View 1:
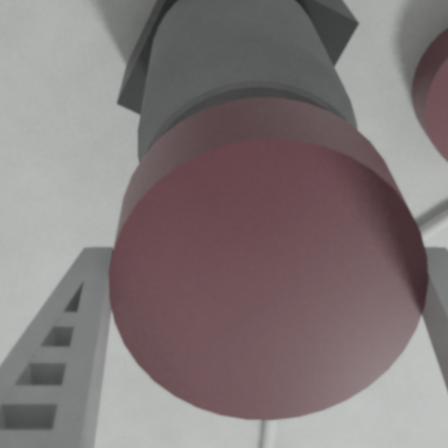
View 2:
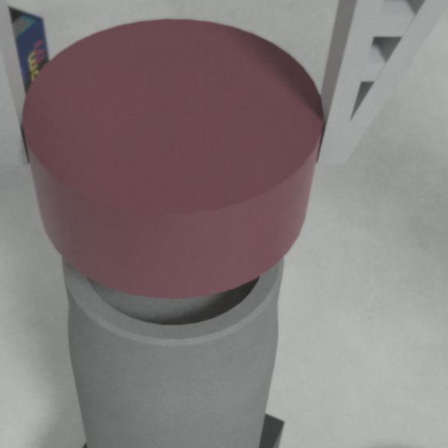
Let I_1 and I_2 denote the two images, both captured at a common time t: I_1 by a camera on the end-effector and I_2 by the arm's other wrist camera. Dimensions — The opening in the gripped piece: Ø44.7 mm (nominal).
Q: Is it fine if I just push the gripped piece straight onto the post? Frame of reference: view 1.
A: Yes. It's lined up and straight, so push it straight on.
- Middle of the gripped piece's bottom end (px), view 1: (260, 233)
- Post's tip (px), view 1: (254, 196)
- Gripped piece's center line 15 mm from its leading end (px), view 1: (265, 274)
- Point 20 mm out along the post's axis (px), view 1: (261, 244)
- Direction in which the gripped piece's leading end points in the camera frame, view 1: [0.00, -0.43, 0.90]
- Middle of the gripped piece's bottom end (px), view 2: (173, 193)
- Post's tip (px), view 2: (173, 250)
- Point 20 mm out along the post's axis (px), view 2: (173, 177)
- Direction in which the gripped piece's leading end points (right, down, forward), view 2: [0.00, 0.63, 0.78]
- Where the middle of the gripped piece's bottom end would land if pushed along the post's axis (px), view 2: (173, 250)
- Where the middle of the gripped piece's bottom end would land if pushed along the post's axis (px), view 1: (254, 196)
